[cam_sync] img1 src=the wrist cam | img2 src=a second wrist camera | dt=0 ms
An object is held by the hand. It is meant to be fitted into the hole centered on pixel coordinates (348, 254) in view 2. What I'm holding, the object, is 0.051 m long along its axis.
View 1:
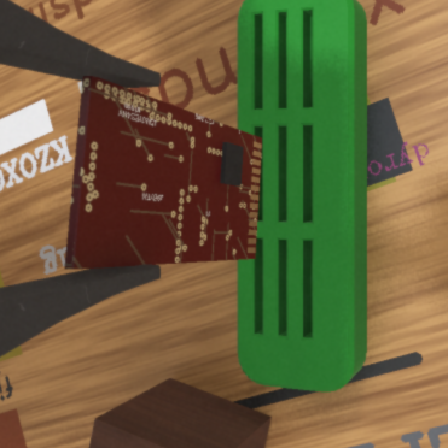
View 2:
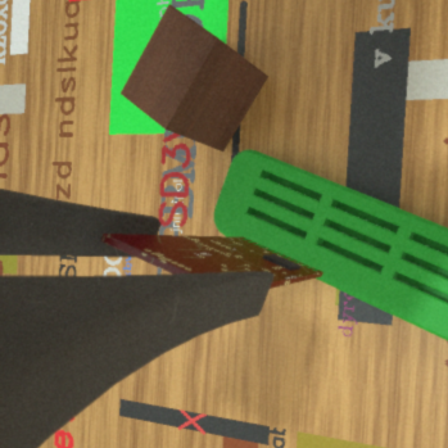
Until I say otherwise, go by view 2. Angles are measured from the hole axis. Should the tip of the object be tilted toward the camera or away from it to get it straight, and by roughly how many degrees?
Toward the camera, 6.1°
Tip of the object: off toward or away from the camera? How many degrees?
Away, 6.1°
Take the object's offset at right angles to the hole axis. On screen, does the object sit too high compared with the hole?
No
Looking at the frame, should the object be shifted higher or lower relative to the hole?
Higher
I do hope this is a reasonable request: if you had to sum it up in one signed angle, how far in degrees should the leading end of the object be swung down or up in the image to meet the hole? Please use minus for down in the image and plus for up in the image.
-2.6°
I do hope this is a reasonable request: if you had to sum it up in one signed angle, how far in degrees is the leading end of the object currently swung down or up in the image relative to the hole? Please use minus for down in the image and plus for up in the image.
+2.6°
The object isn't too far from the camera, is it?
Yes, it is.
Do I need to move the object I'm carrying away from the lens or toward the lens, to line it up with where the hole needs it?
I need to move it toward the lens.
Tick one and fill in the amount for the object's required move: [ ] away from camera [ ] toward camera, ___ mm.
Toward camera, 7 mm
